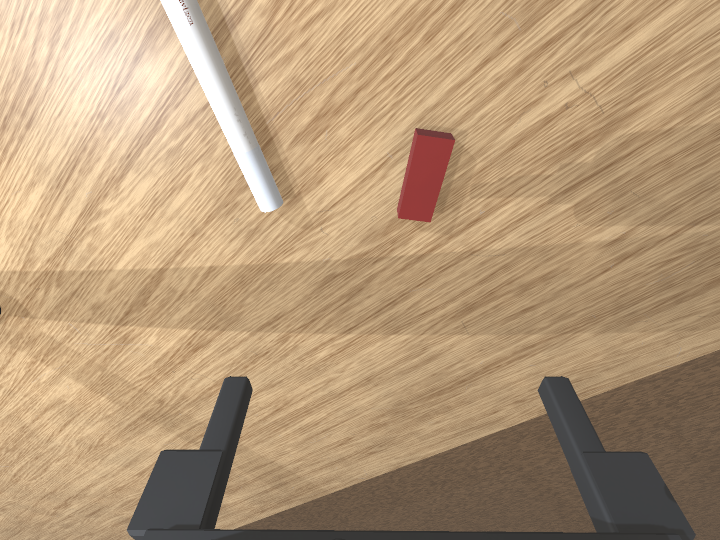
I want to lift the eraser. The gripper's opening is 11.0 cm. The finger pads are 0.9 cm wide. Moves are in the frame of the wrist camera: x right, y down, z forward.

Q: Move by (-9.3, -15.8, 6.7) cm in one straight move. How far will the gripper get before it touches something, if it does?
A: About 18.6 cm

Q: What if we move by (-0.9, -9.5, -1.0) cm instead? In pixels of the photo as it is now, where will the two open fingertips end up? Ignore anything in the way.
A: (218, 126) and (525, 121)

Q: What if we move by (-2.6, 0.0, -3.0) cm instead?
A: (140, 409) and (501, 410)

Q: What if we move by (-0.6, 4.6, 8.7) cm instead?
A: (283, 411) and (459, 411)

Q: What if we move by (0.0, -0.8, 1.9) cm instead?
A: (265, 348) and (516, 348)

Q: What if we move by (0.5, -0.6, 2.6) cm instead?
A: (281, 350) and (521, 350)

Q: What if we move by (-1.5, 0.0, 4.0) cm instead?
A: (246, 355) and (467, 355)

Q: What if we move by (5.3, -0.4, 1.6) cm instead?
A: (385, 359) and (644, 358)

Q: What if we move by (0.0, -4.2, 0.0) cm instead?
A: (252, 272) and (538, 270)
